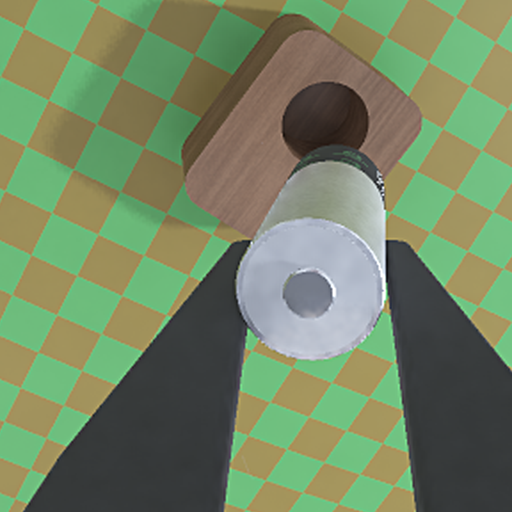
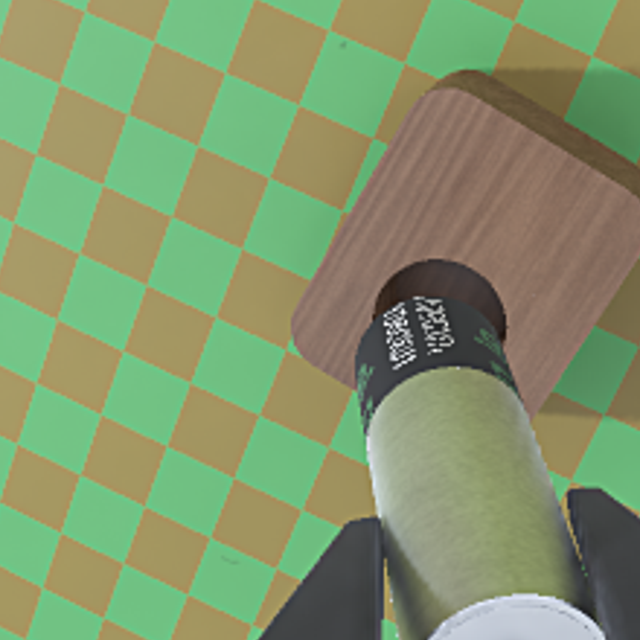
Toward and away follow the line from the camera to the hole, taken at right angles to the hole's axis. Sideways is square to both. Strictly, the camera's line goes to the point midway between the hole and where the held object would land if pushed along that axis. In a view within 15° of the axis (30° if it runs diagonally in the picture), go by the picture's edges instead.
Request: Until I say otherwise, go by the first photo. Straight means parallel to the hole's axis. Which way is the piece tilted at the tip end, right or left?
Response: Right
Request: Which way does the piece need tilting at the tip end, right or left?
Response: Left
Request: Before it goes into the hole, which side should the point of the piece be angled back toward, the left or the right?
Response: It should be angled back toward the left.
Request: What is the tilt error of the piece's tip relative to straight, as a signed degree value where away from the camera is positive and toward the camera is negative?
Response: +16°
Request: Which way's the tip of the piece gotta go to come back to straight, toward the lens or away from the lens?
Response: Toward
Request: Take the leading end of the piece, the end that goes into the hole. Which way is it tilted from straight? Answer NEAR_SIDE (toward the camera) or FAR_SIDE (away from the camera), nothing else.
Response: FAR_SIDE
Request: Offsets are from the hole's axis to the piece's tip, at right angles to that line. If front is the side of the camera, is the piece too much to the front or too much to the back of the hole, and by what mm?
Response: Too much to the back, 1.8 mm.
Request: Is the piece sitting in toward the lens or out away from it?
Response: out
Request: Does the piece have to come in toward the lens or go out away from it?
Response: in
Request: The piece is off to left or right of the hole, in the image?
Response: Left
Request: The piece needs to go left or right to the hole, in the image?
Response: Right
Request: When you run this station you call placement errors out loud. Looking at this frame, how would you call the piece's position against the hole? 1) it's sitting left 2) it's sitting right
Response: 1
